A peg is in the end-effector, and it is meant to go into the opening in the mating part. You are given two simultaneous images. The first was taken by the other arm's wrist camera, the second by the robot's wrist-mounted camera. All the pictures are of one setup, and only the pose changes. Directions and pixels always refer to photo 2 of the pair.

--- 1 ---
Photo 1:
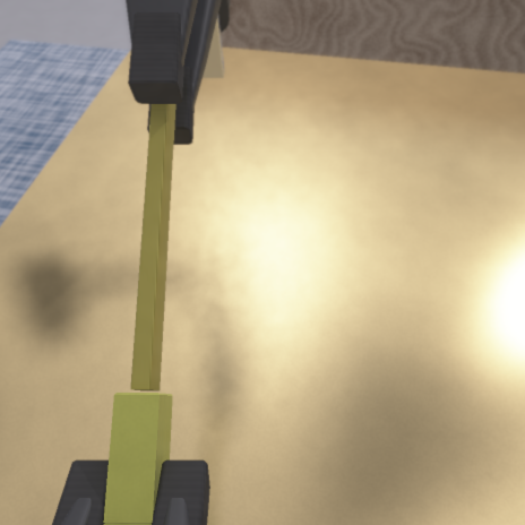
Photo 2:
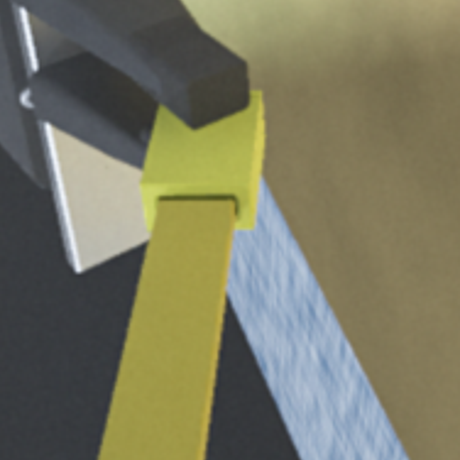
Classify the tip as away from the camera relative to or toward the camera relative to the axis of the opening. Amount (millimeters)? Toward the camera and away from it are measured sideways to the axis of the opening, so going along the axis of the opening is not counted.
0.0 mm
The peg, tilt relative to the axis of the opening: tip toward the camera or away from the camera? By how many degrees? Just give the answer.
0°
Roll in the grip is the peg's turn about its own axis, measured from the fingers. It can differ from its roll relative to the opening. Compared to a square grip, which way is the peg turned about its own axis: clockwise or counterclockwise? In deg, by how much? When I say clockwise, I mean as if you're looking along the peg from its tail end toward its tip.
0°
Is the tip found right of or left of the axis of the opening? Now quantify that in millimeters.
0.0 mm
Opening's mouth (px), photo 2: (197, 208)
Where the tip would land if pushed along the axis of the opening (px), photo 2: (197, 208)
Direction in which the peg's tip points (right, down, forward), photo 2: [0.01, -0.56, 0.83]

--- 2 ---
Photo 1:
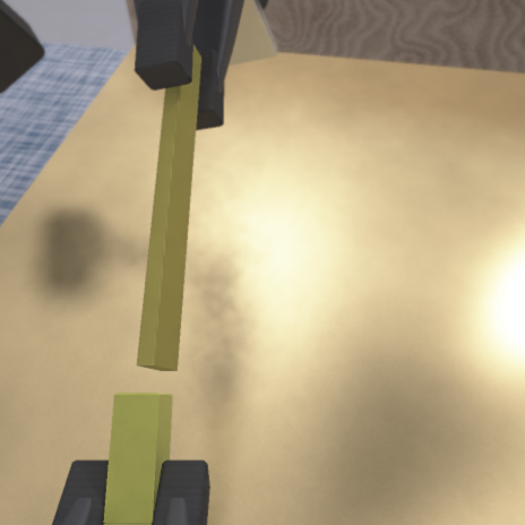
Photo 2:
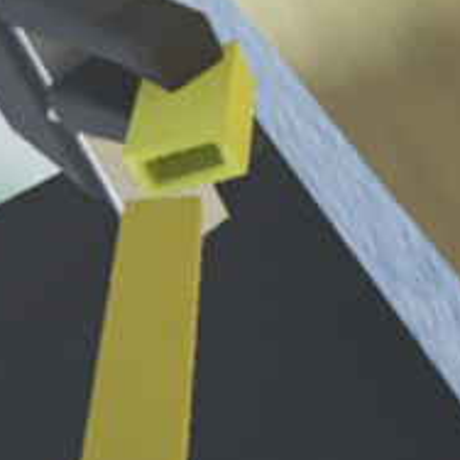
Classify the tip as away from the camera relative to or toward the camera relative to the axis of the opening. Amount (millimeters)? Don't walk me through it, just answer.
Away, 5.3 mm
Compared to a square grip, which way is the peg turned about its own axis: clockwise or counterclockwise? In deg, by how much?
0°
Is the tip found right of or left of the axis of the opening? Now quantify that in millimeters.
Left, 2.0 mm
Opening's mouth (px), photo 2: (184, 165)
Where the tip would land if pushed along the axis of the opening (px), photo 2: (168, 187)
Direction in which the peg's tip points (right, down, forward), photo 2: [-0.06, -0.57, 0.82]
